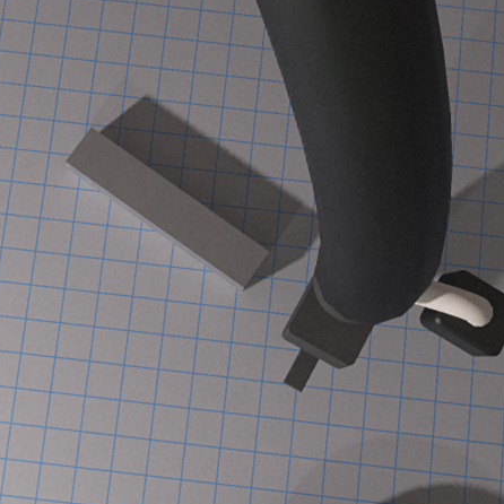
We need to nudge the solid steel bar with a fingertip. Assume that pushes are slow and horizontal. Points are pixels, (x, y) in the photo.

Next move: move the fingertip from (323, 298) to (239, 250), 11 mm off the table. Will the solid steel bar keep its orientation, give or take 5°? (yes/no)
yes
